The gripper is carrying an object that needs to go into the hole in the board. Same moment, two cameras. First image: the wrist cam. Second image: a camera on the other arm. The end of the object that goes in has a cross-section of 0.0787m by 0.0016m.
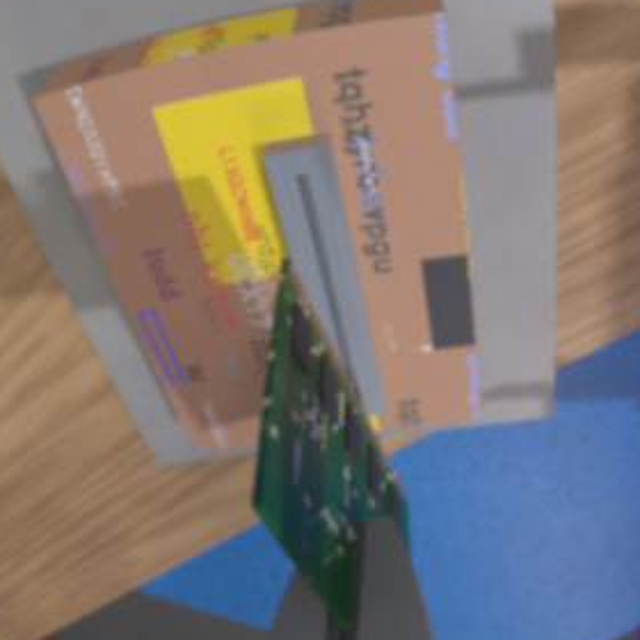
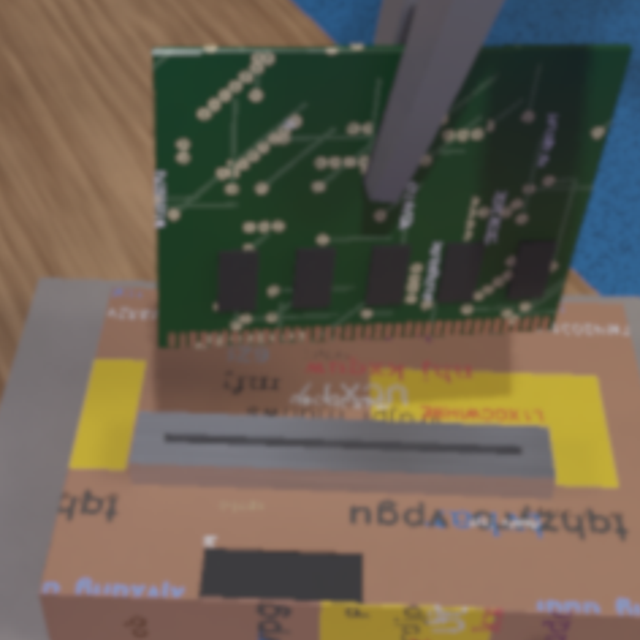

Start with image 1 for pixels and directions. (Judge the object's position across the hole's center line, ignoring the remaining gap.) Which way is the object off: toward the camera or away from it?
Toward the camera, 3 mm.
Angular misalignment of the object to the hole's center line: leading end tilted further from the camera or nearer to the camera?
Further
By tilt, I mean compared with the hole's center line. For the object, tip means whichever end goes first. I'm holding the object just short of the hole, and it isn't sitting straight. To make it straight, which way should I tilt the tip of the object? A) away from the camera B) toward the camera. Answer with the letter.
B
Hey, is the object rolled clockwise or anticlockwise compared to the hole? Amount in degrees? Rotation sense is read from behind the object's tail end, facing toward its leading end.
Anticlockwise, 10.3°
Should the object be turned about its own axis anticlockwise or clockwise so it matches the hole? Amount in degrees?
Clockwise, 10.3°
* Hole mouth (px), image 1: [333, 302]
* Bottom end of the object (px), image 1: [352, 393]
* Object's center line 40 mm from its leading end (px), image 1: [353, 533]
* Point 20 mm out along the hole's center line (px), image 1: [331, 353]
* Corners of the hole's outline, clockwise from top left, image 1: [297, 177], [308, 176], [361, 401], [353, 402]
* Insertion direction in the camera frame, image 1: [-0.06, -0.81, 0.59]
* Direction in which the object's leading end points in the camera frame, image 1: [-0.05, -0.77, 0.63]
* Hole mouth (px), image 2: [342, 444]
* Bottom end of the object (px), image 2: [359, 337]
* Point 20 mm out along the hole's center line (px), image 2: [345, 379]
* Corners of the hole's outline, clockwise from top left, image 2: [166, 433], [519, 446], [520, 454], [165, 442]
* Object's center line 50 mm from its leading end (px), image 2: [389, 118]
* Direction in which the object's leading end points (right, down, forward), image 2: [-0.07, 0.72, 0.69]
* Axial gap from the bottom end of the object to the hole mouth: 37 mm
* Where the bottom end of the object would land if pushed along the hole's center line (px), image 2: [352, 463]
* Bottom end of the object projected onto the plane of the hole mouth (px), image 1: [352, 292]
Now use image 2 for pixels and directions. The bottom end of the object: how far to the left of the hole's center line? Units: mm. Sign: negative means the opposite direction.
-2
